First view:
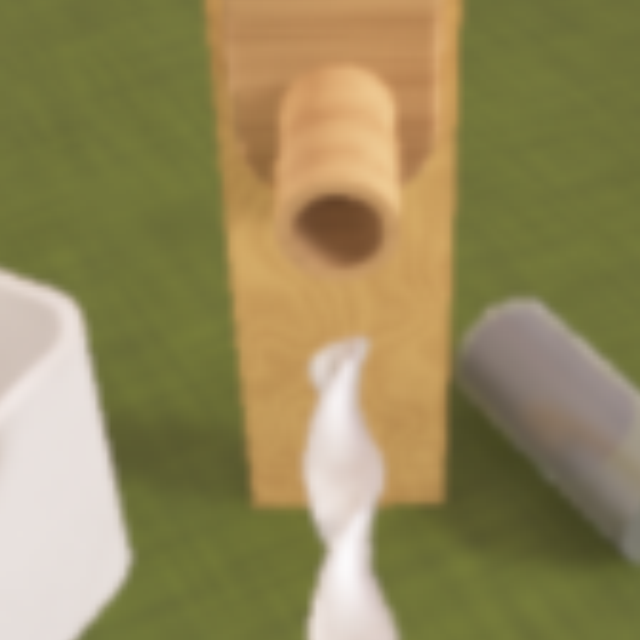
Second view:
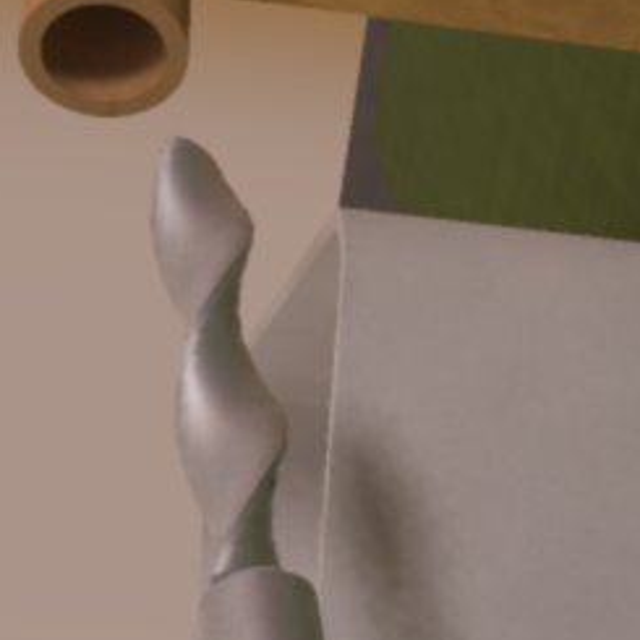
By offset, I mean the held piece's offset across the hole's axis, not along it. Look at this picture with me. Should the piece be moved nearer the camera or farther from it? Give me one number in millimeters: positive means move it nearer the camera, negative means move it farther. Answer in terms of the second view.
+1 mm

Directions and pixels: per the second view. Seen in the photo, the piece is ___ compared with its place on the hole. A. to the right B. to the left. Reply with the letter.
A

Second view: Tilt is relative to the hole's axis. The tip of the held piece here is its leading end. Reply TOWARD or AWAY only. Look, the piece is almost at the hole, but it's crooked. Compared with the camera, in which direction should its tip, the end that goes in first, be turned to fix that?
TOWARD

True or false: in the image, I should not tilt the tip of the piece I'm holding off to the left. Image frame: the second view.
True

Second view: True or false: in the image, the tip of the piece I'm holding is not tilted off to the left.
False
